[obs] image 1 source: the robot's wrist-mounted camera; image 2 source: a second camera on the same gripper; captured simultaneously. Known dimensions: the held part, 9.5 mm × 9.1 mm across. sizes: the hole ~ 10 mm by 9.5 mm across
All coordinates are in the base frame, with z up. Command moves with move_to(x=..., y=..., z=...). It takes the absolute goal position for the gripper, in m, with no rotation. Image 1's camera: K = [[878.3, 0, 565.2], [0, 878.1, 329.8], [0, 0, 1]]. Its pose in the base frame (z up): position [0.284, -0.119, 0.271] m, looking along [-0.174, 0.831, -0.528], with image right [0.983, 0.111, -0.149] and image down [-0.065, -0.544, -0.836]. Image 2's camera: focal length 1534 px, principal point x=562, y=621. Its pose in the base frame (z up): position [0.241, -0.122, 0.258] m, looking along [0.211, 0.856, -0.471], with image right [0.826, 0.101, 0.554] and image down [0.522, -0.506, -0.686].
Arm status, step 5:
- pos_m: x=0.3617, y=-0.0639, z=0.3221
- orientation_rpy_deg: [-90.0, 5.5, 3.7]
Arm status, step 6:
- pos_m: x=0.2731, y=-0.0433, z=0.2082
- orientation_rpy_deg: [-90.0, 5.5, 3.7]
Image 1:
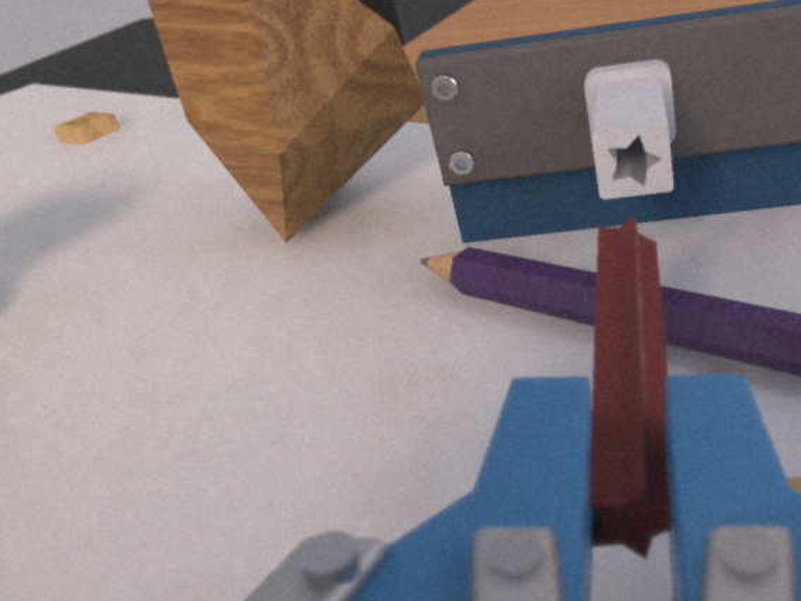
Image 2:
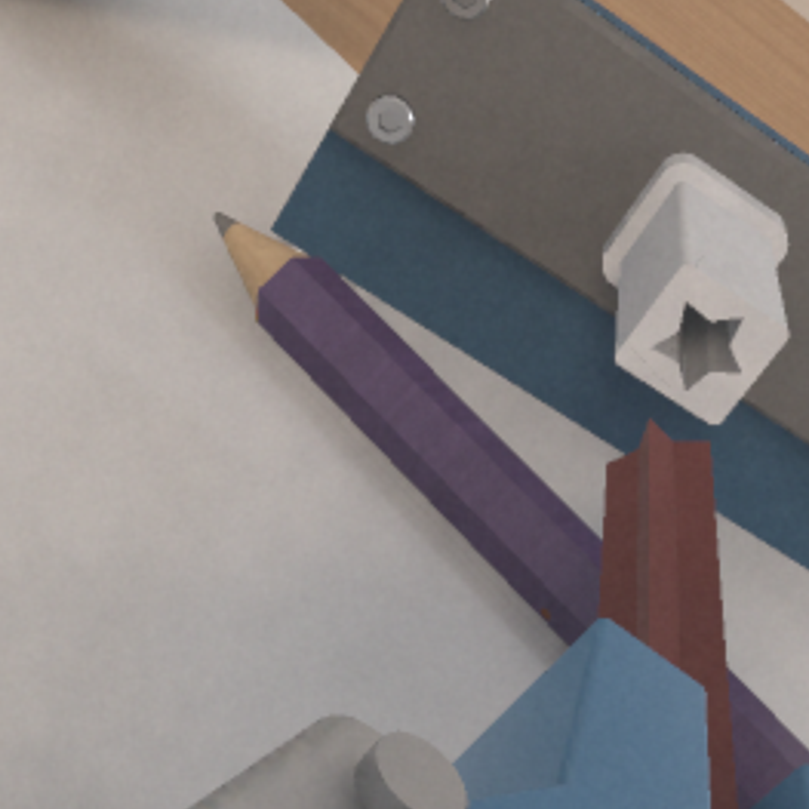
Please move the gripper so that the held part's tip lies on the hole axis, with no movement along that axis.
move_to(x=0.2753, y=-0.0432, z=0.2124)
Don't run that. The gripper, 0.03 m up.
move_to(x=0.2731, y=-0.0433, z=0.2382)
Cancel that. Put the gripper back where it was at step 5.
move_to(x=0.3617, y=-0.0639, z=0.3221)
